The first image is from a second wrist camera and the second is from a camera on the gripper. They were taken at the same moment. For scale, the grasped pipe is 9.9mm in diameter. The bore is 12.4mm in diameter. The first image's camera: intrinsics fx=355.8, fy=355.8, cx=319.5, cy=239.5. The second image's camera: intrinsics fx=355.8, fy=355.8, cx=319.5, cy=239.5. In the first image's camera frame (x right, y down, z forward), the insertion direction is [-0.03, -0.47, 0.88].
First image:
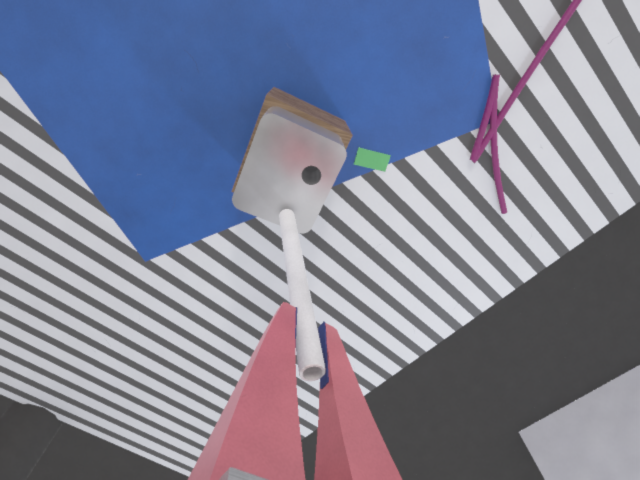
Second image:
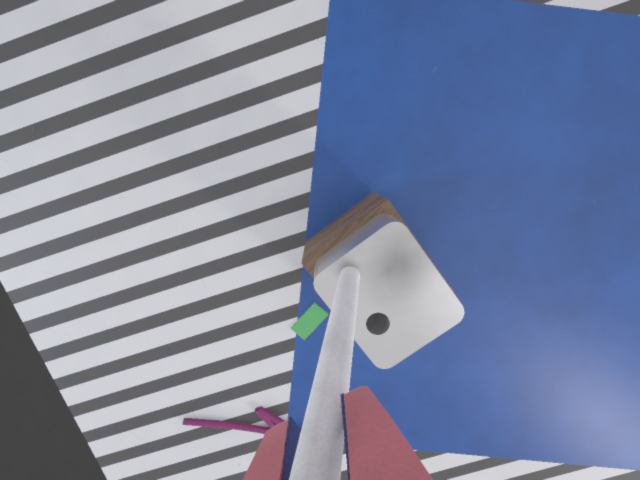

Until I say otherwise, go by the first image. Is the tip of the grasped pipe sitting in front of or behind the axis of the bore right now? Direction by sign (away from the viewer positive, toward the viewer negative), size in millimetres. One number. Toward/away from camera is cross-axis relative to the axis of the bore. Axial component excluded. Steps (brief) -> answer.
The first image: tip at (286, 215), bore at (311, 175)
The second image: tip at (349, 275), bore at (377, 323)
Let g be the gap along the axis, d the offset away from the first image's camera, and s the offset to the right in the first image
s ≈ -13.8 mm
In the first image it looks 25.4 mm out along the axis: 0.3 g + 0.95 d + 0.1 s = 25.4
In the second image it looks -26.0 mm out along the axis: 0.45 g - 0.73 d + 0.52 s = -26.0
Solving: g = 2.6 mm, d = 27.4 mm
Answer: 27.4
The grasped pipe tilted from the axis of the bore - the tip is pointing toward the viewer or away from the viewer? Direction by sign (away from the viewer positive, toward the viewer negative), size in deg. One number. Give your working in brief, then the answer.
If it were straight, the grasped pipe would be seen about 24° from end-on
It's seen about 29° from end-on
Its tail end leans 29 - 24 = 5° away from the viewer, so its tip points toward the viewer
Answer: -5
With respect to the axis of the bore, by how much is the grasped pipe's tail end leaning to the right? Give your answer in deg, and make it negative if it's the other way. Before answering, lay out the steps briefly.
Tip at (286, 215)
50 mm back along its center line: (294, 261)
If it were straight, that would be at (281, 254)
The difference has a component of 13.0 px to the right
At about 1.9 px/mm, that's 13.0 / 1.9 = 6.8 mm
Its tail end leans asin(6.8 / 50) = 8° that way, so its tip points to the left
Answer: 8
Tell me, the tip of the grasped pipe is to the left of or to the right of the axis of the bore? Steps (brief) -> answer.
Tip at (286, 215), bore at (311, 175)
Gap along the axis ≈ 2.6 mm
Pushed straight in, it lands at (287, 214)
Its miss has a component of 21.7 px to the left
Scale that way ≈ 1.57 px/mm
Offset = 21.7 / 1.57 = 13.8 mm
Answer: Left
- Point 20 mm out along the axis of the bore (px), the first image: (311, 186)
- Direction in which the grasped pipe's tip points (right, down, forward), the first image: [-0.16, -0.54, 0.83]
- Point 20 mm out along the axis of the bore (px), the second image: (384, 342)
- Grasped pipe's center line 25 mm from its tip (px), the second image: (346, 297)
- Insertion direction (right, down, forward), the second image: [0.00, -0.21, 0.98]
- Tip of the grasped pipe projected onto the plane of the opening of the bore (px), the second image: (349, 274)
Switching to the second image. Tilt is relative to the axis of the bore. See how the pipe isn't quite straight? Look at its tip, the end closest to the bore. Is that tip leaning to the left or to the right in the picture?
Right
